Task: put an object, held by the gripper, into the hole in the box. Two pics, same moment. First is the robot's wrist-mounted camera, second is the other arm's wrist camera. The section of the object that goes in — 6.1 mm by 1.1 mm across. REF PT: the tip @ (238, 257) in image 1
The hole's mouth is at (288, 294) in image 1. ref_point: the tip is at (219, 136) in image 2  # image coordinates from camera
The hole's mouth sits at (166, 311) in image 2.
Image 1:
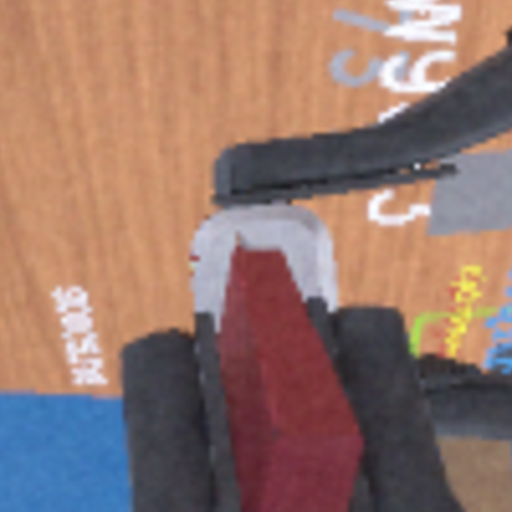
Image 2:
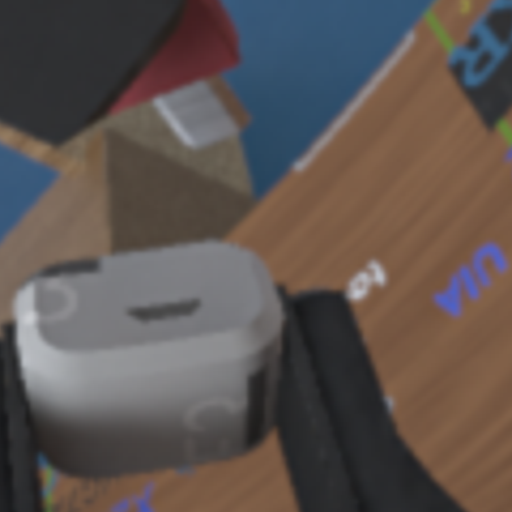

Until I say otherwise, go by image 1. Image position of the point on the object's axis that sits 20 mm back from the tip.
(266, 373)

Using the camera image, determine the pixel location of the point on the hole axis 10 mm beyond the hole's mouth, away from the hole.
(294, 303)

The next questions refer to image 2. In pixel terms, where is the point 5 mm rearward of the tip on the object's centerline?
(192, 99)

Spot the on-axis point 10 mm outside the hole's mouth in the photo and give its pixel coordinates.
(163, 232)

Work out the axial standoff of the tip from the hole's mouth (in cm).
1.54

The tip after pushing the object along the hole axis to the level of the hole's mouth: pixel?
(219, 262)

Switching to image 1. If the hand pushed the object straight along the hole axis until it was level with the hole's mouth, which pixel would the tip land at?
(235, 249)

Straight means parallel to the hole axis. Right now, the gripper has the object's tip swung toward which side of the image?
Left

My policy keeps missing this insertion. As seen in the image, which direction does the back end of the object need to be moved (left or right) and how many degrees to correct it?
Left, 5 degrees

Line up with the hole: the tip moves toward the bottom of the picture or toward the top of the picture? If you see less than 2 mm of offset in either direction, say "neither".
Down

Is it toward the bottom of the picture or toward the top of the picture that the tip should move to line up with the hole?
Down

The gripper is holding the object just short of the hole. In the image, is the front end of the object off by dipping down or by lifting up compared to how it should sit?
up

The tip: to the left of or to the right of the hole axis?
Left

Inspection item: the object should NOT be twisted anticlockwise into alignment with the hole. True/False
False

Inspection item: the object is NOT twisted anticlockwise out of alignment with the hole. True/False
True

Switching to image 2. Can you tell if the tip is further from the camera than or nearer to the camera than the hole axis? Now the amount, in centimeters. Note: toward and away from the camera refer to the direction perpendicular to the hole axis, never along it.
0.60 cm further

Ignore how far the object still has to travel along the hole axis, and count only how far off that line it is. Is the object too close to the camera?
No.

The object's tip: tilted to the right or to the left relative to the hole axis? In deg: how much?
26° right
